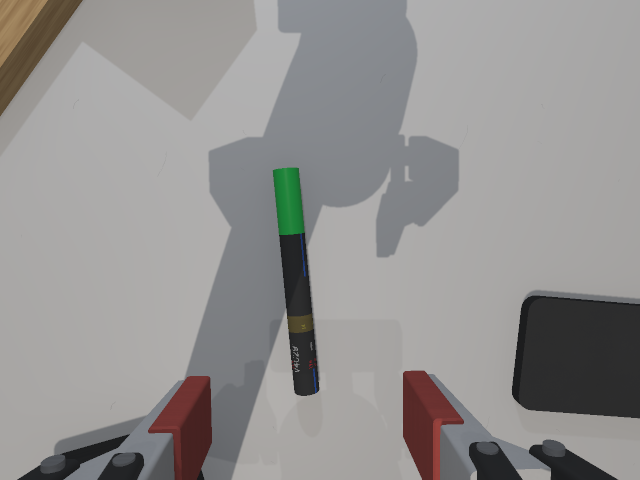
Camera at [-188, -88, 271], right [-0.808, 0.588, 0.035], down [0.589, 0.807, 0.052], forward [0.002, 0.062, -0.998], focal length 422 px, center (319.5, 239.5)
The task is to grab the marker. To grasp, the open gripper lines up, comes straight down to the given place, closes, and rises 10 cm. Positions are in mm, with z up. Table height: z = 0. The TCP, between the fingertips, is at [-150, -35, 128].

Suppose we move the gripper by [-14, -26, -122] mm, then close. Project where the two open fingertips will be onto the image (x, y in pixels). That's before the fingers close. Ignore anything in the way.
[246, 276] and [351, 274]

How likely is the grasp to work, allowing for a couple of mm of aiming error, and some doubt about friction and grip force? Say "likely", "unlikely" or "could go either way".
likely

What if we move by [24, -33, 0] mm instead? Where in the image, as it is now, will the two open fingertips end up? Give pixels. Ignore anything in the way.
[94, 375] and [289, 370]

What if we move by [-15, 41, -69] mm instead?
[313, 392] and [440, 389]

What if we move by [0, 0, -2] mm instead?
[213, 406] and [401, 401]

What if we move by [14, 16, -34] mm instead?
[225, 421] and [379, 417]

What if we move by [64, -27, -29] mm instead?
[61, 417] and [224, 413]

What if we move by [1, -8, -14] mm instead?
[205, 378] and [380, 373]
